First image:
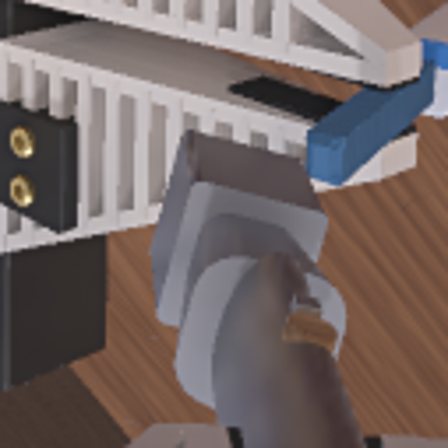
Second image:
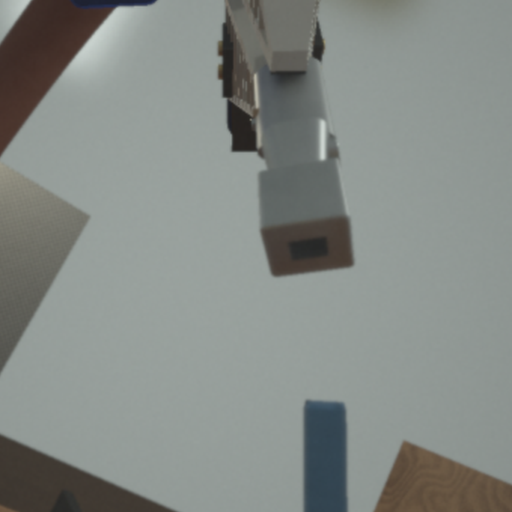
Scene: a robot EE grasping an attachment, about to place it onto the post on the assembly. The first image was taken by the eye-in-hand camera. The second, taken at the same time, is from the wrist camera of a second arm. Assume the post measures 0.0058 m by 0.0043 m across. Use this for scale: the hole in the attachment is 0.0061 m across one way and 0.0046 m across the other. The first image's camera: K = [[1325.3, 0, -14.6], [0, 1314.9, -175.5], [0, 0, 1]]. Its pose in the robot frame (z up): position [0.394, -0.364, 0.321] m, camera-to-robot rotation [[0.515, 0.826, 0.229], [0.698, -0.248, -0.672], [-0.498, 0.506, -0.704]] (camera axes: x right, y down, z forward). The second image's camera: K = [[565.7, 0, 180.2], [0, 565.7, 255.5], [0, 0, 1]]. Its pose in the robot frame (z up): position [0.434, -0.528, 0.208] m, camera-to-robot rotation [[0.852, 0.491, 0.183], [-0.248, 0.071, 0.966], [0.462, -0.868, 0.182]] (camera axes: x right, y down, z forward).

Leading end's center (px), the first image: x=226, y=206
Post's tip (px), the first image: x=320, y=161
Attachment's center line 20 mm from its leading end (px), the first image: x=249, y=298
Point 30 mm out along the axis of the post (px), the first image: x=205, y=256
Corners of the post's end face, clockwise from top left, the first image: x=304, y=134, x=338, y=141, x=336, y=187, x=303, y=179
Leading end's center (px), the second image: x=308, y=249
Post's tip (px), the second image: x=324, y=401
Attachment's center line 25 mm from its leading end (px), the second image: x=297, y=153
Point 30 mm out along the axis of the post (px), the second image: x=324, y=213
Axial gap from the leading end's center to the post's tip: 24 mm
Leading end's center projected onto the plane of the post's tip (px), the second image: x=308, y=400
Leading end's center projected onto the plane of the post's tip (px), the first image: x=314, y=137

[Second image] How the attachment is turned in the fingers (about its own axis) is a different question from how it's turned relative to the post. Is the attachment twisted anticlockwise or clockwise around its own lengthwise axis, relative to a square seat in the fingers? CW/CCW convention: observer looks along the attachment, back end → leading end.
Clockwise

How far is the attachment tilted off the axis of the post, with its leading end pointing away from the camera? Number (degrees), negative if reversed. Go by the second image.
-30

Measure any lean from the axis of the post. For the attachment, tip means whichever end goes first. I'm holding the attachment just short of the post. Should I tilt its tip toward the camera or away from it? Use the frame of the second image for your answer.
Away from the camera.

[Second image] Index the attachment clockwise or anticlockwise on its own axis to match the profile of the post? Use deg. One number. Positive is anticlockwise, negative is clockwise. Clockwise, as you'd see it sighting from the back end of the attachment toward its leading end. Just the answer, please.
13

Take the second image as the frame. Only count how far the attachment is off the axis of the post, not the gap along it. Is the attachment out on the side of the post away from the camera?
No

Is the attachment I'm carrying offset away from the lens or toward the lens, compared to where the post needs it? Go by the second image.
It's offset toward the lens.

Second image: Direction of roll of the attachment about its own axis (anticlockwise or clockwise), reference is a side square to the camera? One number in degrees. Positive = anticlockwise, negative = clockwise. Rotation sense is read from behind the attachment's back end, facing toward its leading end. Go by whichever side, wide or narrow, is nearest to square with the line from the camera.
-2
